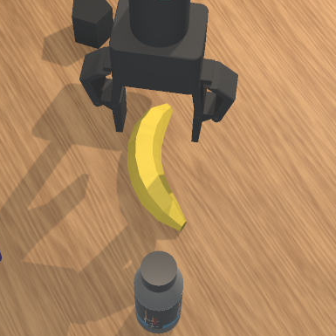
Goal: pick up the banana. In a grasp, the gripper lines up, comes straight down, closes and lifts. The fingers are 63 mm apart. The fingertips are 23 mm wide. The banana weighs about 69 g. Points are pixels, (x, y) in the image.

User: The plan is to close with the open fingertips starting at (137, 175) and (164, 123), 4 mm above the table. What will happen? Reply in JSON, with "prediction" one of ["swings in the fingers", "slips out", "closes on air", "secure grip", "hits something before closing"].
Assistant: {"prediction": "hits something before closing"}
